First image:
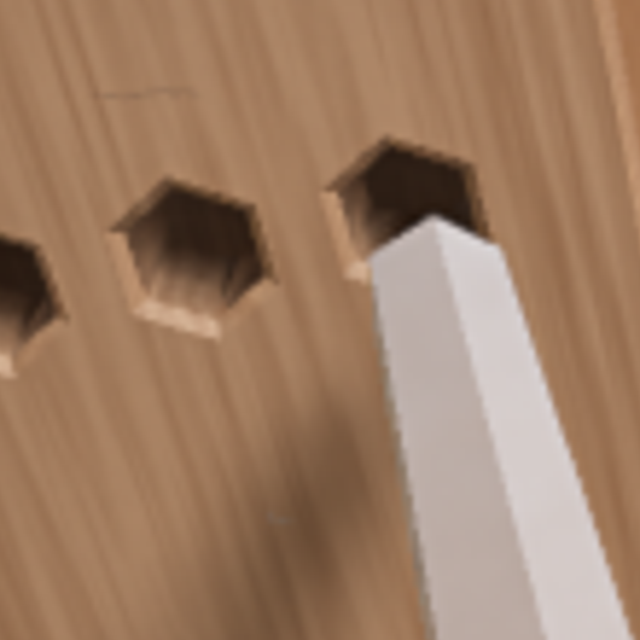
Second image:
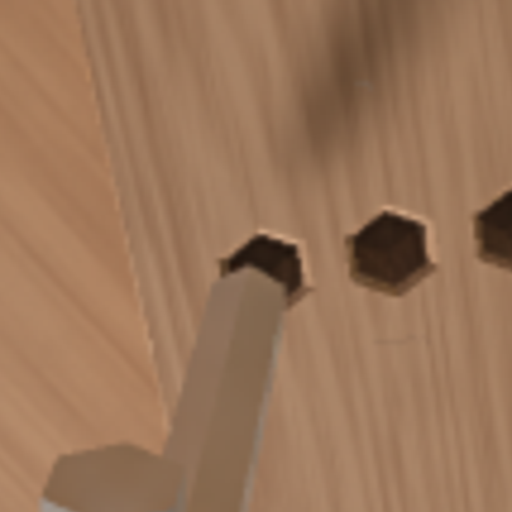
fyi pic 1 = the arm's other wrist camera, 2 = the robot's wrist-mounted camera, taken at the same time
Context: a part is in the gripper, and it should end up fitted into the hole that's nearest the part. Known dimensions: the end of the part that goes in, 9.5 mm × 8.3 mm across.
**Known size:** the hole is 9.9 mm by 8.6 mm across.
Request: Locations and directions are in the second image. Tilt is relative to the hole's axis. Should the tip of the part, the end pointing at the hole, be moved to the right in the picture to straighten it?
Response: No
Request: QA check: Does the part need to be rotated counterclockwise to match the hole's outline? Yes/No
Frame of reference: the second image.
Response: Yes
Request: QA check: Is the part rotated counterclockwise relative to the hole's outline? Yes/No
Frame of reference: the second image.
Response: No
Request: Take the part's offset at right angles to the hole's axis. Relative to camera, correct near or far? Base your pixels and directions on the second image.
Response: Far
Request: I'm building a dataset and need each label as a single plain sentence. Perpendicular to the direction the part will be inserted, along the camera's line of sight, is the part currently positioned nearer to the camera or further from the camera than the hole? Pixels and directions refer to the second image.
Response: It is positioned nearer to the camera.
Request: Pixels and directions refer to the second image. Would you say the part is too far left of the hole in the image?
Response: Yes
